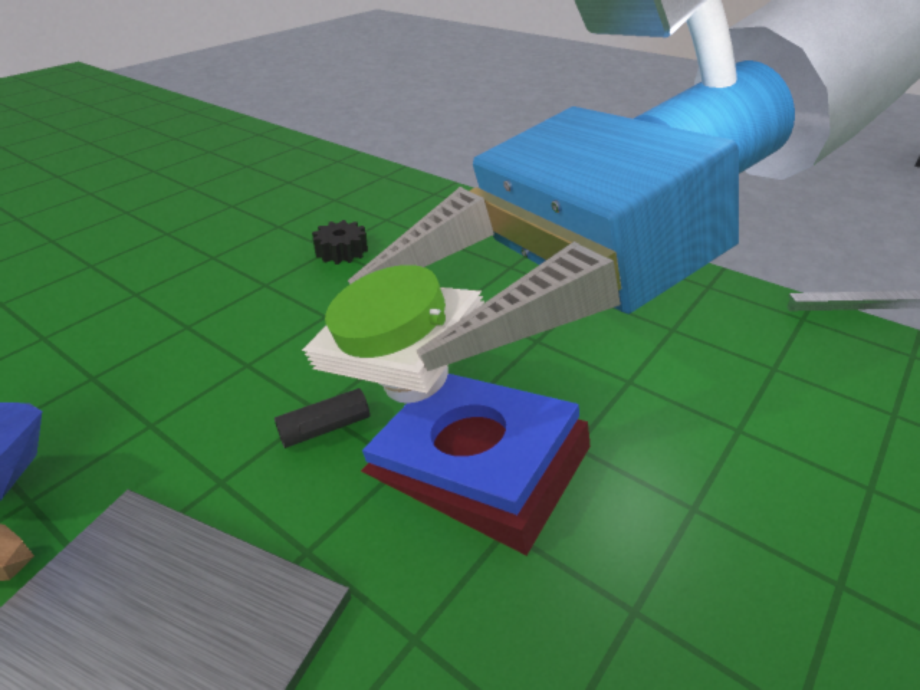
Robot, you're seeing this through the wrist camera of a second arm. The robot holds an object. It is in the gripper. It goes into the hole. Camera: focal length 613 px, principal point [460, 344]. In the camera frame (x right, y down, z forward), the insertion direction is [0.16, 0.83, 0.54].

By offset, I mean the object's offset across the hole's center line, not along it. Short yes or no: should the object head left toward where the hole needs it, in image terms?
No
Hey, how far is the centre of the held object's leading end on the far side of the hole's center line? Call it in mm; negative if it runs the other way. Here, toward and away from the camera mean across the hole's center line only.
23.4
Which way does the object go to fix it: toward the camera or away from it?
Toward the camera, 23.4 mm.
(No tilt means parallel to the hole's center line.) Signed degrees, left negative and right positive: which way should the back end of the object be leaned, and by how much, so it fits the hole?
+8°
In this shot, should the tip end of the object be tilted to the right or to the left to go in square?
It should be tilted to the left.
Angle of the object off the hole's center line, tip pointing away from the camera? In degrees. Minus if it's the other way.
4
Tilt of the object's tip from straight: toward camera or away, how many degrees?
Away, 4°
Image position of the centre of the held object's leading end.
[417, 380]
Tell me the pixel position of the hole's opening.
[468, 429]
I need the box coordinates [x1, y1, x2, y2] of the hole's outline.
[430, 404, 506, 456]
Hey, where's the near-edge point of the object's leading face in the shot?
[421, 400]
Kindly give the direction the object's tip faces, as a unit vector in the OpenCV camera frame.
[0.28, 0.75, 0.60]
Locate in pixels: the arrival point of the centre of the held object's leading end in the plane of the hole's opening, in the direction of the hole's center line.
[423, 403]
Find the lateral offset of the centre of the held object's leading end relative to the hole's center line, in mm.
28.3 mm
